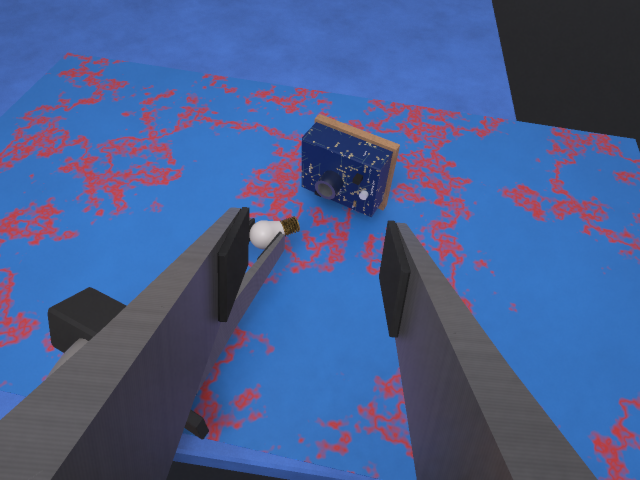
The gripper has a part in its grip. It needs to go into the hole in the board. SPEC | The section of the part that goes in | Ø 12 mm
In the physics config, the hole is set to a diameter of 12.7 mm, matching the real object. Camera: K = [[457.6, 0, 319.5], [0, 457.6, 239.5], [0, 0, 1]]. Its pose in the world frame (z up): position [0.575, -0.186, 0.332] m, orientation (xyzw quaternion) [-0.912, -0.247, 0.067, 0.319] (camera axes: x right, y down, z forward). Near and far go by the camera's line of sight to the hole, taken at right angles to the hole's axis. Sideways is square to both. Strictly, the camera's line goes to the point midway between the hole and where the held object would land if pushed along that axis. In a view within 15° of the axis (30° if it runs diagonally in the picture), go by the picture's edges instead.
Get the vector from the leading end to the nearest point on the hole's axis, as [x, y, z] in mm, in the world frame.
[0.6, 0.0, -0.7]

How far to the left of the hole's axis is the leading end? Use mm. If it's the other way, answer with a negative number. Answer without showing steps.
+0.9

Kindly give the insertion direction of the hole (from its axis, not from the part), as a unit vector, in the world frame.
[0.00, 1.00, 0.00]

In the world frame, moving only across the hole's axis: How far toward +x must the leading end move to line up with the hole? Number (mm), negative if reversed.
+0.6

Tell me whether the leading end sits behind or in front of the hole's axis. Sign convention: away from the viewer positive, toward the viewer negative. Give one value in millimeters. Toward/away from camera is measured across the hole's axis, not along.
-0.4
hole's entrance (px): (325, 190)
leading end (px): (296, 223)
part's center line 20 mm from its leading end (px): (270, 232)
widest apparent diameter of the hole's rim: 17 px
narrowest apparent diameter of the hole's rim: 10 px
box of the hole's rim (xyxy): [317, 183, 332, 196]
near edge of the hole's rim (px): (328, 185)
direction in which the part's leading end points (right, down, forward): [0.89, -0.32, 0.31]
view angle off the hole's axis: 51 degrees
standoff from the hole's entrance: 40.1 mm
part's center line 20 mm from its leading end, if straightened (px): (281, 242)
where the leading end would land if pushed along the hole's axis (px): (324, 189)
